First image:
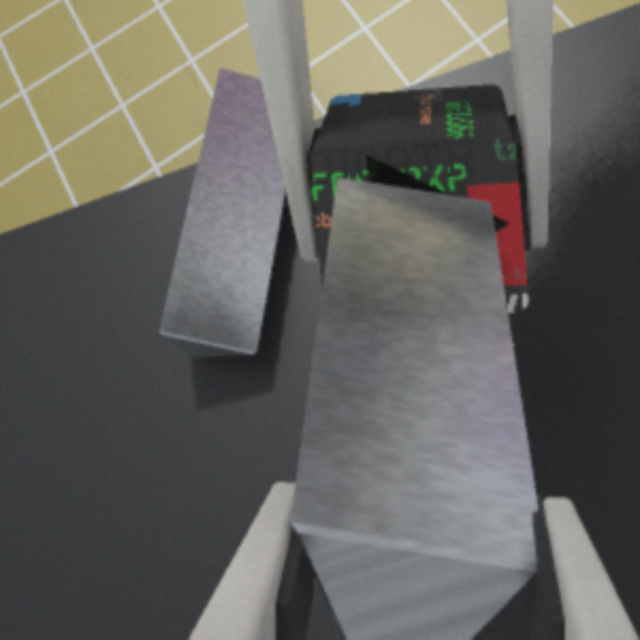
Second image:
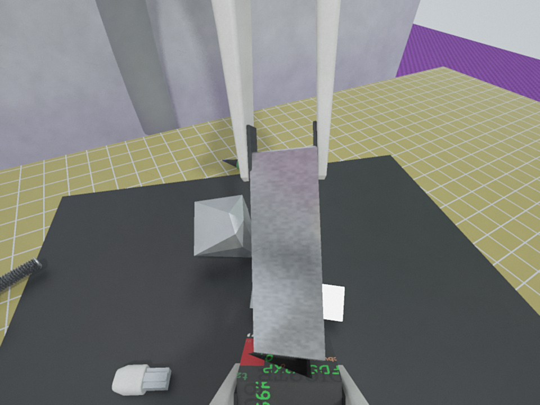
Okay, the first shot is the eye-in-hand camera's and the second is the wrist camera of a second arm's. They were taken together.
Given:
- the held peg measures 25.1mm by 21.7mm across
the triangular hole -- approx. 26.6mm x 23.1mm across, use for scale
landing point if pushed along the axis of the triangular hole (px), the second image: [293, 356]
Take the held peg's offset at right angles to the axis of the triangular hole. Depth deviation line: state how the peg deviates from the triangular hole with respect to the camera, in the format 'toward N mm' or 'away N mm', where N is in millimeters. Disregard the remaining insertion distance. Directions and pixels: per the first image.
toward 1.2 mm
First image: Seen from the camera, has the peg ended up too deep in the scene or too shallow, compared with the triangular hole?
Too shallow
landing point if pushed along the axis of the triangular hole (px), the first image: [407, 221]
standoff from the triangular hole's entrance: 3.2 mm
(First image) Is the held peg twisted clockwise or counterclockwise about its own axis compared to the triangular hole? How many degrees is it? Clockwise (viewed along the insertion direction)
counterclockwise, 15.8°
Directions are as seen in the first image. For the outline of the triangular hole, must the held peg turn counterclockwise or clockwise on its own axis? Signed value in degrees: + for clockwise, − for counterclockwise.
+15.8
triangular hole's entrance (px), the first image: [418, 229]
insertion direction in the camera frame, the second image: [0.02, 1.00, 0.06]
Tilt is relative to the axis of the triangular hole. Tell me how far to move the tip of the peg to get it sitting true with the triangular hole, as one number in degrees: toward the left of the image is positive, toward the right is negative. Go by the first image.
-1.9°
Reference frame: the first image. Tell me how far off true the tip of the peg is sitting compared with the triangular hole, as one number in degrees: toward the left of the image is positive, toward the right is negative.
1.9°
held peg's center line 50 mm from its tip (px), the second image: [288, 212]
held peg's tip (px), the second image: [293, 348]
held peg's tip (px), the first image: [407, 228]
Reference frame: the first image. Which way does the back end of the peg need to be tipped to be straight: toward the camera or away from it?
The back end needs to be tipped toward the camera.
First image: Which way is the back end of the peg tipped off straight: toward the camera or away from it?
The back end is tipped away from the camera.
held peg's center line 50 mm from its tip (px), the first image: [406, 445]
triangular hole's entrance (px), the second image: [288, 354]
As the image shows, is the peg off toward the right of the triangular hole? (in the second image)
Yes
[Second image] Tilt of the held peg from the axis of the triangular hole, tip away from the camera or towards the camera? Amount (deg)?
towards, 7.3°
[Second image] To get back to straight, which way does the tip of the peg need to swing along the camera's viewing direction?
Away from the camera
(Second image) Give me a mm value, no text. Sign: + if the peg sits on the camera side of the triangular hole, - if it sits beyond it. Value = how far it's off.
1.5
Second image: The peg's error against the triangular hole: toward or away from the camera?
Toward
